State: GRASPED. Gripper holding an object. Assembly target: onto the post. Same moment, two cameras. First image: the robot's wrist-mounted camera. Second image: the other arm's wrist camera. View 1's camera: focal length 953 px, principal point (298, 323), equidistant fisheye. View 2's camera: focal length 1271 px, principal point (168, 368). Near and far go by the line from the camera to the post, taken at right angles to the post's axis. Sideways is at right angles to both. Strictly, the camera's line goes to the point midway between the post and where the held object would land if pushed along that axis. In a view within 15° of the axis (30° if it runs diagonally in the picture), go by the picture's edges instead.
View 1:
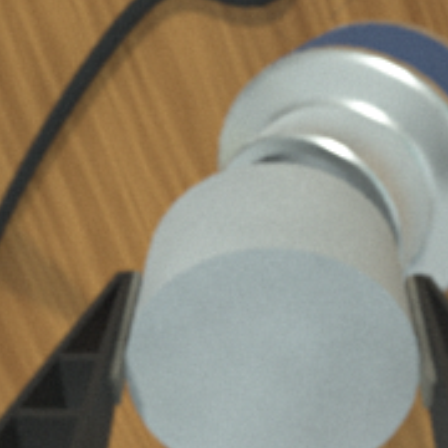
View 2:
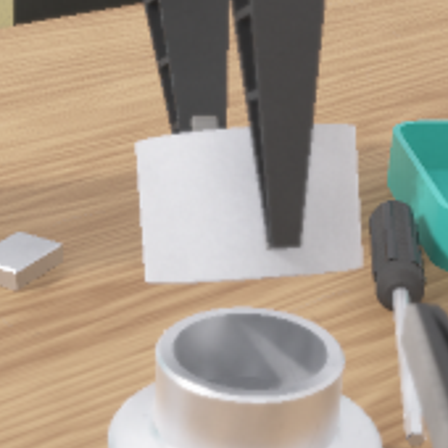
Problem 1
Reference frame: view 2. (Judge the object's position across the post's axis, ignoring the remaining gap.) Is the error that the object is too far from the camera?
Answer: Yes
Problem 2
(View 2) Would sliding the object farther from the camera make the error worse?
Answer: Yes
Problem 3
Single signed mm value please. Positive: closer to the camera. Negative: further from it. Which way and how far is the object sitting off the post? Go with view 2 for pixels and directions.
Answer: -1.9
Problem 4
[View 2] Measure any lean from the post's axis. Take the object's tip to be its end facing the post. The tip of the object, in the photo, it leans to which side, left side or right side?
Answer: right
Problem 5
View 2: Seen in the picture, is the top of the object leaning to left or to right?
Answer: left
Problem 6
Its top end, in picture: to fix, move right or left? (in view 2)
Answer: right
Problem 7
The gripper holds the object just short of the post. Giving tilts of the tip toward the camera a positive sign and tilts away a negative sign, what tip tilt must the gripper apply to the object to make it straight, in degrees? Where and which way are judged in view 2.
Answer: -24°
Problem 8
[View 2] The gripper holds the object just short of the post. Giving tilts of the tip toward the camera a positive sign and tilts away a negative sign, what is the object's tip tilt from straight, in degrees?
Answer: +24°
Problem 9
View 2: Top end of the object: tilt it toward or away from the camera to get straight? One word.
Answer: toward
